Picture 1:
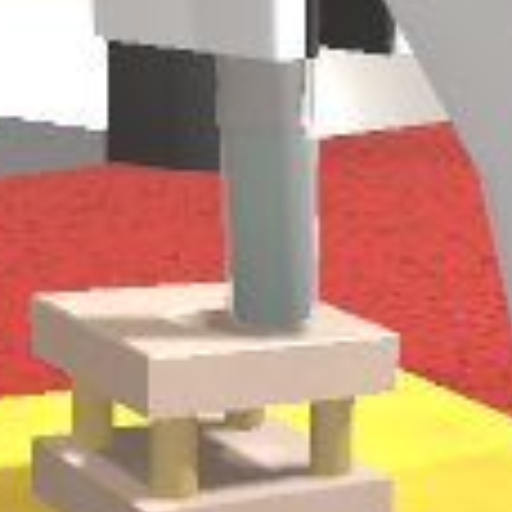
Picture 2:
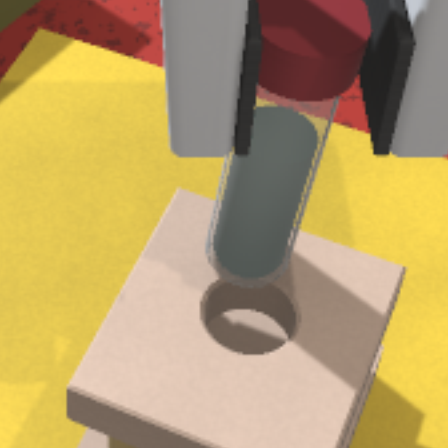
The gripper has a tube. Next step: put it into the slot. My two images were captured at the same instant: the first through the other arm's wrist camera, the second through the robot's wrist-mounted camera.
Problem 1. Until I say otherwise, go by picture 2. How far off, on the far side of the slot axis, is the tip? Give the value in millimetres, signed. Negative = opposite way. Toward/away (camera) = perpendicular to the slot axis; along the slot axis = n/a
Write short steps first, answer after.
Picture 2: tip at x=246, y=256, slot at x=250, y=313
Picture 1: tip at x=274, y=323, slot at x=218, y=316
Let g be the gap along the axis, d the offset away from picture 2's camera, and s the offset to the right in picture 2
s ≈ -1.4 mm
In picture 2 it looks 6.8 mm out along the axis: 0.58 g + 0.82 d + 0.01 s = 6.8
In picture 1 it looks -0.6 mm out along the axis: 0.98 g - 0.17 d - 0.14 s = -0.6
Solving: g = 0.6 mm, d = 7.9 mm
=> 7.9
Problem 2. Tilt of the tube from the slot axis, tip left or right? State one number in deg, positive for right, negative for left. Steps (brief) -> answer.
Tip at x=246, y=256
30 mm back along its center line: x=291, y=87
If it were straight, that would be at x=269, y=86
The difference has a component of 22.0 px right
At about 9.39 px/mm, that's 22.0 / 9.39 = 2.3 mm
Its rear end leans asin(2.3 / 30) = 4° that way, so its tip points left
=> -4
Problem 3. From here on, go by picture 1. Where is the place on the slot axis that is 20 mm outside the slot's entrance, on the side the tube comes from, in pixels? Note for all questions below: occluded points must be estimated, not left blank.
x=220, y=147
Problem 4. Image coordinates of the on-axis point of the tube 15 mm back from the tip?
x=269, y=196
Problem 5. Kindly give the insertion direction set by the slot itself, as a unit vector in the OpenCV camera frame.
[-0.08, 0.97, 0.25]
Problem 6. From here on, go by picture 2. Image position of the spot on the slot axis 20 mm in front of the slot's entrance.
x=265, y=207
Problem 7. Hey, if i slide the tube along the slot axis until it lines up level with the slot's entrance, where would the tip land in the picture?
x=245, y=258
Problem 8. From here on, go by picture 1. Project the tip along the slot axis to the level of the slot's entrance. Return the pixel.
x=274, y=327
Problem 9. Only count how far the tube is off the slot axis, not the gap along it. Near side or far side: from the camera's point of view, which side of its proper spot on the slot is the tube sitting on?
Near side
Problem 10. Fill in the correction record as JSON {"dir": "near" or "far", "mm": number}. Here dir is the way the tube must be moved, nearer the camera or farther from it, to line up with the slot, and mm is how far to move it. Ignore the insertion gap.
{"dir": "far", "mm": 5.1}
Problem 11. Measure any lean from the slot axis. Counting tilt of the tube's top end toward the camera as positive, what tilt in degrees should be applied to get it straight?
-3°
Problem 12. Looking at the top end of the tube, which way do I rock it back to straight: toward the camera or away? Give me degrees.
Away from the camera, 3°
